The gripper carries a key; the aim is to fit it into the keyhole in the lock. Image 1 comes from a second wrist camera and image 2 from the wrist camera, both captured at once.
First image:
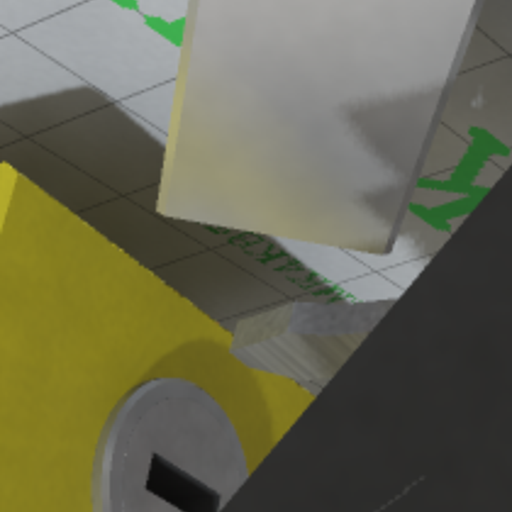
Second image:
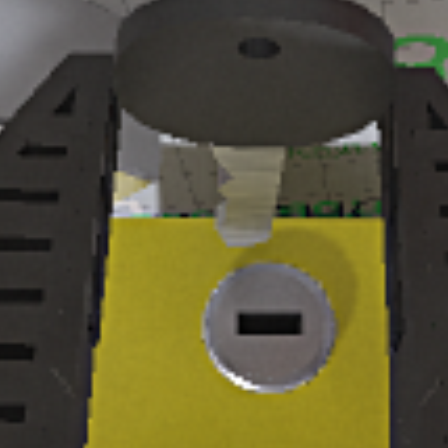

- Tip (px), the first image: (242, 343)
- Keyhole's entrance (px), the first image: (183, 491)
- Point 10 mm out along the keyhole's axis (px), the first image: (297, 474)
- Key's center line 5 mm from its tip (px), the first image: (298, 337)
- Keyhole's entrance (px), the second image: (270, 323)
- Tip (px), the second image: (236, 236)
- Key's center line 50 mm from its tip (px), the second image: (257, 49)
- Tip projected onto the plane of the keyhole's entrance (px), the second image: (234, 256)
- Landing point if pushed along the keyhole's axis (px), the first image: (171, 356)

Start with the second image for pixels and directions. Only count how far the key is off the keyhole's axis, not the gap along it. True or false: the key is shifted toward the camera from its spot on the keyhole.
False

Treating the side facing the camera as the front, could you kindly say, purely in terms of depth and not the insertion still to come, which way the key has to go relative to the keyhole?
Toward the front

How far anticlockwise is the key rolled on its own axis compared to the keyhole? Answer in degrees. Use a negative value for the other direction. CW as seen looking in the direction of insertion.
-2

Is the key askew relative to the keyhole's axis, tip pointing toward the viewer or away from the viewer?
Away

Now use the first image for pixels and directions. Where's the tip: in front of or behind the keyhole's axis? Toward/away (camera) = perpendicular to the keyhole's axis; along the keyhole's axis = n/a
Behind

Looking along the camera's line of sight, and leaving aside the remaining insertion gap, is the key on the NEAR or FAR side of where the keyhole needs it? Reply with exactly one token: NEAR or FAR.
FAR
